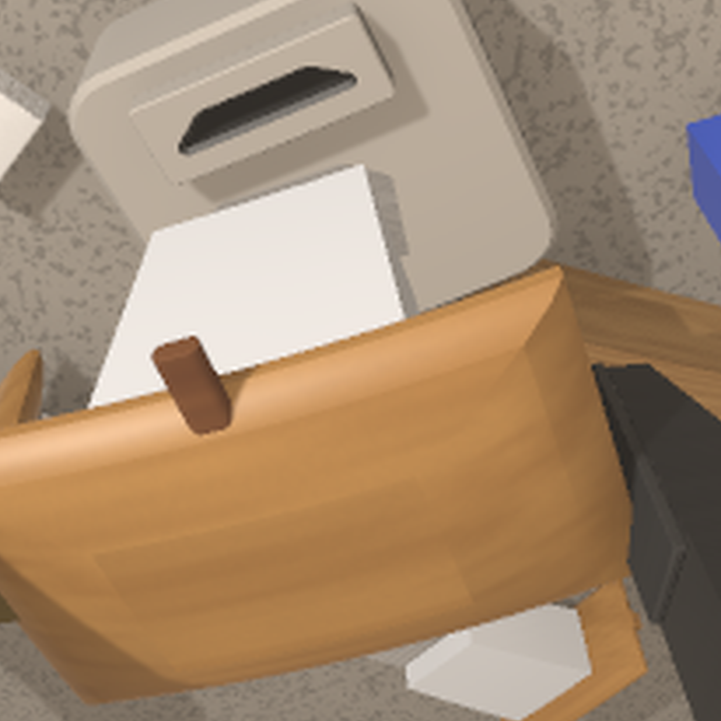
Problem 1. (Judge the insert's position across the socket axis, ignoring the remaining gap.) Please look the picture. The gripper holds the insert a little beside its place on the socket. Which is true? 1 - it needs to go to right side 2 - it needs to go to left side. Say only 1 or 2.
2

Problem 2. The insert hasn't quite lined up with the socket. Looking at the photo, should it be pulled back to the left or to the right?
It should be pulled back to the left.

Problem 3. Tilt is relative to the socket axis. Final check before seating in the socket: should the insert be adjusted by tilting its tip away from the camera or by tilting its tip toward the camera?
It should be adjusted by tilting its tip 6° toward the camera.

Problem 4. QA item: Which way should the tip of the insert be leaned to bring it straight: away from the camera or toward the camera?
The tip should be leaned 6° toward the camera.

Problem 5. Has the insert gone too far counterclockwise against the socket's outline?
No

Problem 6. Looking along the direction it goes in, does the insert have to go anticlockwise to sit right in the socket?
Yes

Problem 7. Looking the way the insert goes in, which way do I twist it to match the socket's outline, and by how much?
Counterclockwise, 6°
